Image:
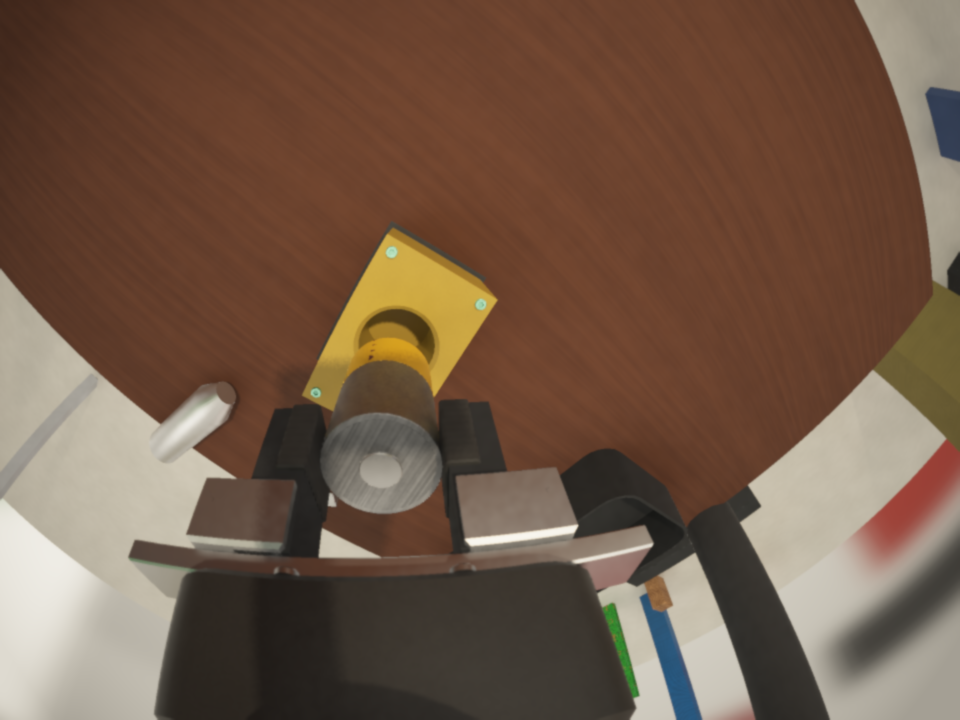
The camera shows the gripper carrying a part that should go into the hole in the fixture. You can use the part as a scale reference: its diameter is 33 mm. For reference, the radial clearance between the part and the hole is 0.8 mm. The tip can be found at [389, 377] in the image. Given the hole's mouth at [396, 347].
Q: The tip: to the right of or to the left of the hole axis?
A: Left

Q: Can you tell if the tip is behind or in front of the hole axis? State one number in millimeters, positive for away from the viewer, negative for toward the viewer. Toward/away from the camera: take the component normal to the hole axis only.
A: +4.6

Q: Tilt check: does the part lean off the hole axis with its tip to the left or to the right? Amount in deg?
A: Left, 0.1°

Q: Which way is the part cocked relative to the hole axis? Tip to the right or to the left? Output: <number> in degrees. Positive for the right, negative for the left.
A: -0.1

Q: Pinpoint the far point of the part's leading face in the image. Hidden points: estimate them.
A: [385, 413]

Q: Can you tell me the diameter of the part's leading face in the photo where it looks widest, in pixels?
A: 82 px

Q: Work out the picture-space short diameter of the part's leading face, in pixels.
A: 76 px

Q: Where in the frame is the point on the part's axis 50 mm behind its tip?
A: [382, 446]

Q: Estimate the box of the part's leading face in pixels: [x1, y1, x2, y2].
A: [348, 337, 430, 413]

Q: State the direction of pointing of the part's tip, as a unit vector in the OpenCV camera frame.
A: [-0.16, -0.36, 0.92]

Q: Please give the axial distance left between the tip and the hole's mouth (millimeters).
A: 22.0 mm

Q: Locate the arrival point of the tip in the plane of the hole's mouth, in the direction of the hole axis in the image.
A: [391, 356]
